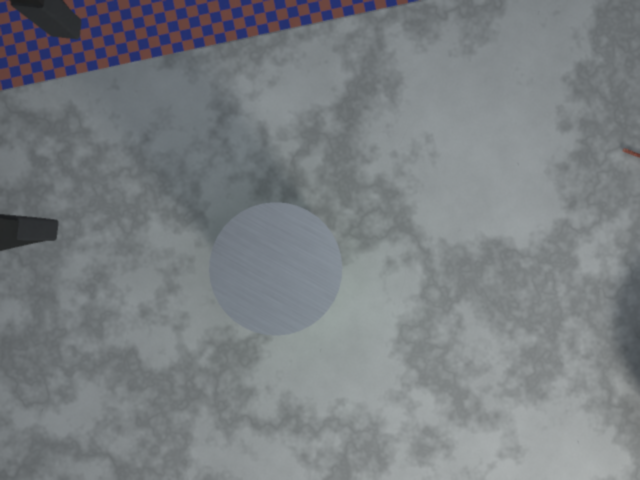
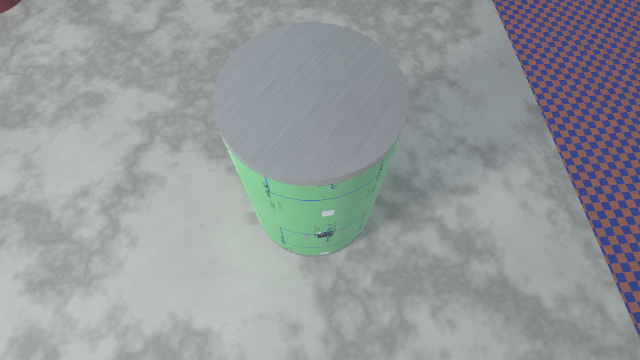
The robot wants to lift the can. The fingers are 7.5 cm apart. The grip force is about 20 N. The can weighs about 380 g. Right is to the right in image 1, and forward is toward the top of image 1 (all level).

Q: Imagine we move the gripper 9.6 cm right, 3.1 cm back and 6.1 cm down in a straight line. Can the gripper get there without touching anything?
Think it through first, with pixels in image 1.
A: Path of the gripper's tip: [54, 128] to [294, 211]
Height above the table: 18.2 cm to 12.2 cm
Nothing is in the way.
Answer: Yes
